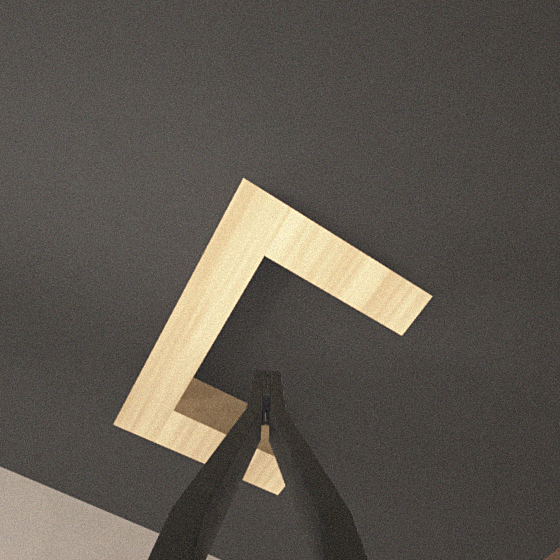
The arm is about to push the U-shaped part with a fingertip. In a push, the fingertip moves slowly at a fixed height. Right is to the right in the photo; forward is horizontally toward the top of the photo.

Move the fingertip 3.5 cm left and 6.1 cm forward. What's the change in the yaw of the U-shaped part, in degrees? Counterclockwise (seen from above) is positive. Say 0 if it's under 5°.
0
